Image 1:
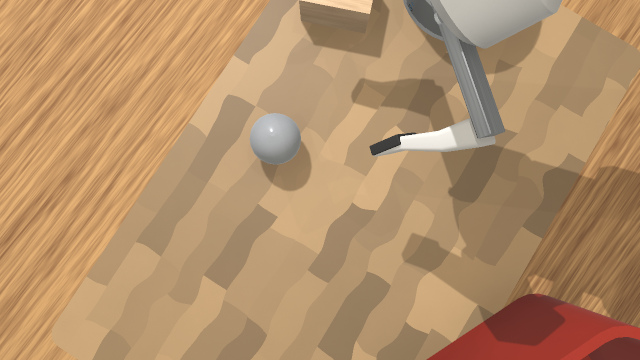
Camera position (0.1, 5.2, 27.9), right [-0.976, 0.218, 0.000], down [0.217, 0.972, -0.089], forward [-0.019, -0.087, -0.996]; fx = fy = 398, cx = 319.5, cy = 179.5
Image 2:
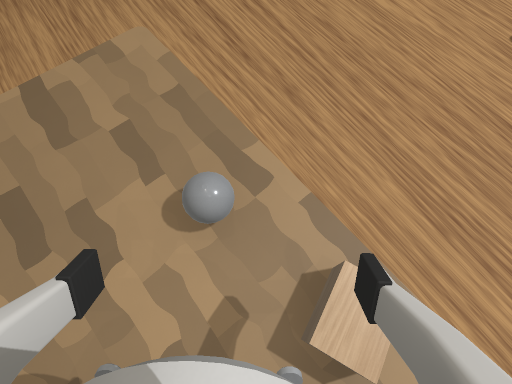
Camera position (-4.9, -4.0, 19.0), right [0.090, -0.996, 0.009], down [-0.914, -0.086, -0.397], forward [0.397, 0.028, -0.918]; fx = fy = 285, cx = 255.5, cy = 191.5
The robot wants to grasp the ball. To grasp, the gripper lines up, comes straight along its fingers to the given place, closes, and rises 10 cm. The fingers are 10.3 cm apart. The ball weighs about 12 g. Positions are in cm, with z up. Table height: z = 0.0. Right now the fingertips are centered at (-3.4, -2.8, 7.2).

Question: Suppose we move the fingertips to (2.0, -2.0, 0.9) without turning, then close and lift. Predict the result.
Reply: It's held firmly, and lifts cleanly.

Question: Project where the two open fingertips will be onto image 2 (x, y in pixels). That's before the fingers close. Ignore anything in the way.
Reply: (158, 200) and (309, 202)

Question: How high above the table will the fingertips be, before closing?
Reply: 0.9 cm

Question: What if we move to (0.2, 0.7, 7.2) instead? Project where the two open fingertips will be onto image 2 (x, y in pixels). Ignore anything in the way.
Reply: (48, 181) and (274, 185)

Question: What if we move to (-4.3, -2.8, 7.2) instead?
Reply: (93, 294) and (357, 298)

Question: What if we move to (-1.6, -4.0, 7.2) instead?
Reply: (139, 228) and (380, 232)

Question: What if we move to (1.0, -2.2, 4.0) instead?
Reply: (141, 197) and (323, 199)
